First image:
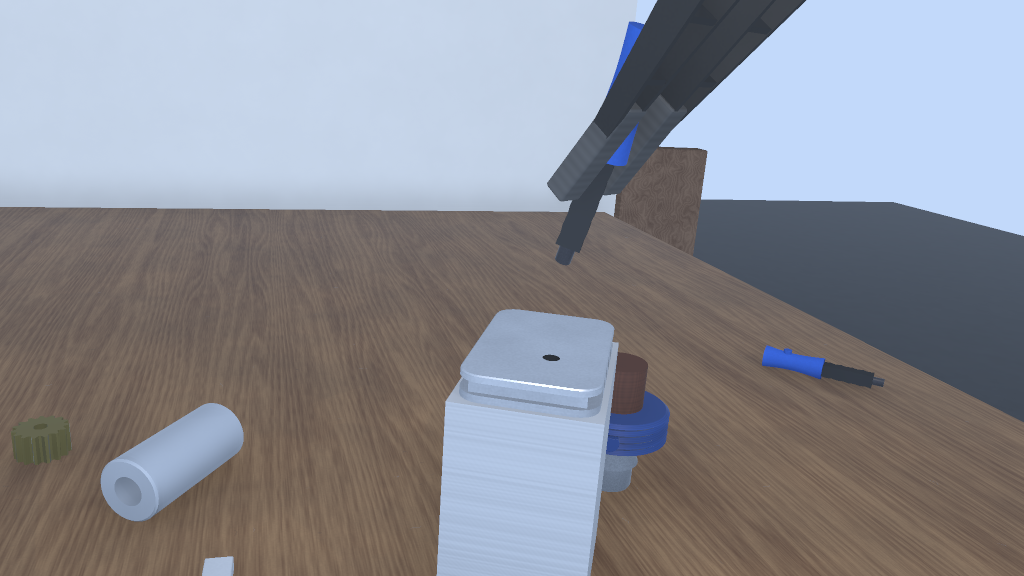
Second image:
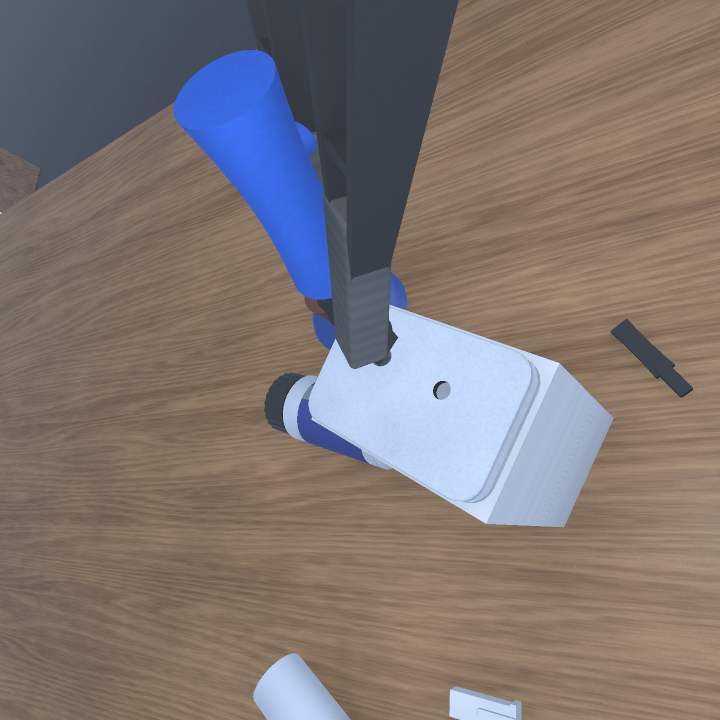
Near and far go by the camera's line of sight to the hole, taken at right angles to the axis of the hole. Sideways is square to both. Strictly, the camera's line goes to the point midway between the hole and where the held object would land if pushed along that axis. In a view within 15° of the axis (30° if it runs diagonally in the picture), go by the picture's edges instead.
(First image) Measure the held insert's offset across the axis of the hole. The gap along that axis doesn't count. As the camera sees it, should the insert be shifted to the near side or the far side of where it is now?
the near side

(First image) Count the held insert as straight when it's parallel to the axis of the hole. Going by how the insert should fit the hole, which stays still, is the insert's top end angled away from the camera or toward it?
The top end is angled 11 degrees toward the camera.

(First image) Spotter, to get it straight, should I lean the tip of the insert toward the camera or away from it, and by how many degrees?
Toward the camera, 11°

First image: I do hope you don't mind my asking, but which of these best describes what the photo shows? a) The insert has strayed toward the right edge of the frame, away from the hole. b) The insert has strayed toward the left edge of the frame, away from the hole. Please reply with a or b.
a

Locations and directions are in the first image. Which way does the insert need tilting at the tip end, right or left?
Right
